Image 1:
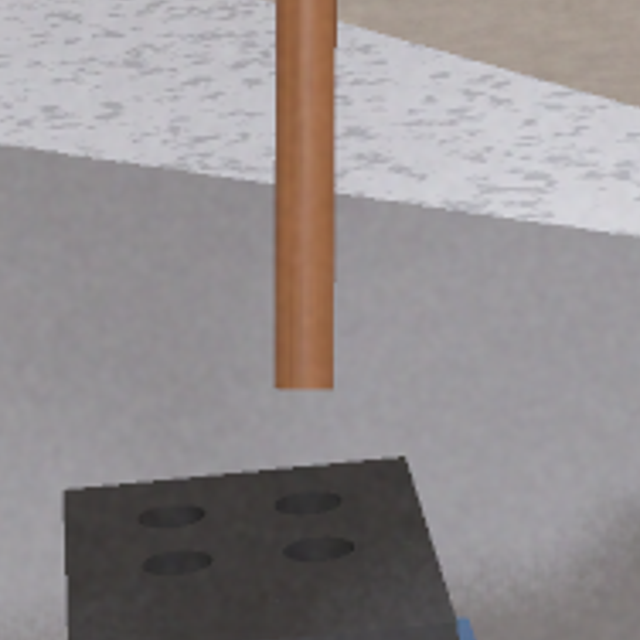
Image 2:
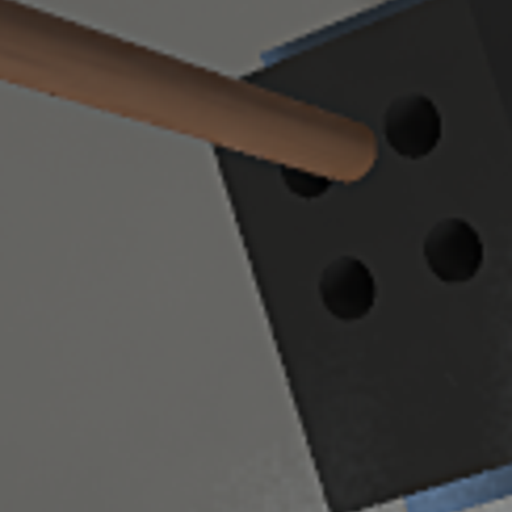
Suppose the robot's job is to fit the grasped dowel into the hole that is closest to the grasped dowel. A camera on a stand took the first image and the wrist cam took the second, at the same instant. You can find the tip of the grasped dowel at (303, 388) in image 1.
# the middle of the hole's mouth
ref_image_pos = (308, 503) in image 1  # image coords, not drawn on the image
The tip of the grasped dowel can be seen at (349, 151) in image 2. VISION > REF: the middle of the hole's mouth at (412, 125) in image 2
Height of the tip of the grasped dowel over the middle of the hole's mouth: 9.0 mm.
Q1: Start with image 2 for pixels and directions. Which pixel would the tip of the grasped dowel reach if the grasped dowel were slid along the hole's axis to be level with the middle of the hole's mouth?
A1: (420, 139)

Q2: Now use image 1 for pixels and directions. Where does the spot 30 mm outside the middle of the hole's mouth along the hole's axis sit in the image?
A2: (271, 98)

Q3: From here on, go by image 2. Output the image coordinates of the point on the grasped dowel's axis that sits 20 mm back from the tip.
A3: (162, 91)

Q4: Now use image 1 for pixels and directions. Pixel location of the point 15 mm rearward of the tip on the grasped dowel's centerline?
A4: (304, 177)

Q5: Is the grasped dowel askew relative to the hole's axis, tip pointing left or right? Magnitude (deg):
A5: left, 5.5°

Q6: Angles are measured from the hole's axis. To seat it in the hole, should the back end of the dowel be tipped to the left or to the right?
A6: left

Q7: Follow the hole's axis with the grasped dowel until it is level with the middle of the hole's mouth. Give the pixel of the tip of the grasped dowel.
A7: (314, 508)

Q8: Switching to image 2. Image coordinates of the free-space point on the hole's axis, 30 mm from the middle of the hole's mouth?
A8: (130, 170)

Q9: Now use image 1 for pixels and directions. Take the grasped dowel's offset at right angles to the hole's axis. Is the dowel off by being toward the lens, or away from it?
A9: Toward the lens, 1.2 mm.

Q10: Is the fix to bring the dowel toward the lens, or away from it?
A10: Away from the lens, 1.2 mm.

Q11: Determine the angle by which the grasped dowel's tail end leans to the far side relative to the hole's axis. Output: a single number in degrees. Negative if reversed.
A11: 15.5

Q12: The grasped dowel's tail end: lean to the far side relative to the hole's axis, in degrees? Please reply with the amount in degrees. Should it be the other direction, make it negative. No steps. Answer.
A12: 15.5
